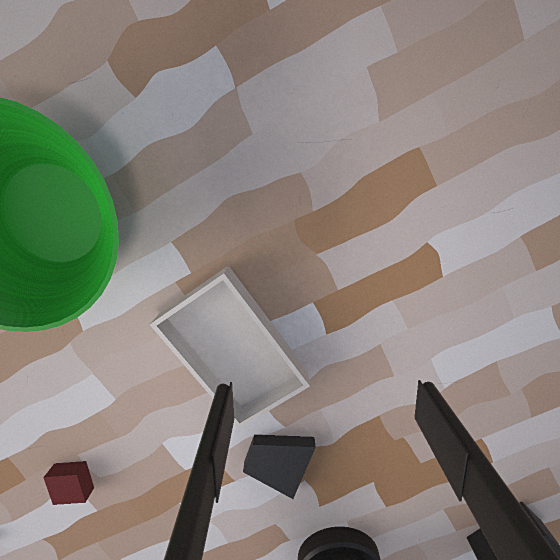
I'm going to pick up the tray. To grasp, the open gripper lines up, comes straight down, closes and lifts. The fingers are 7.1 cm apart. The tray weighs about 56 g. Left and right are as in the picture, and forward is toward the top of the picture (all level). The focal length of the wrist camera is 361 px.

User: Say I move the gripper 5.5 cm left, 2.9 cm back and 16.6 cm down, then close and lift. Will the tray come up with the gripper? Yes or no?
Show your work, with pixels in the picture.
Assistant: Open fingertips: (195, 312) and (278, 311)
Their height above the table: 1.0 cm
Way in: clear.
The fingers overlap it by 1.6 cm from their tips.
Width at the pads: 1.7 cm
Once gripped, the pads press on it head-on.
Weight: about 56 g
Center of mass: (234, 347), 4.0 cm horizontally from the middle of where it's gripped
The pads can hold that.
Answer: Yes
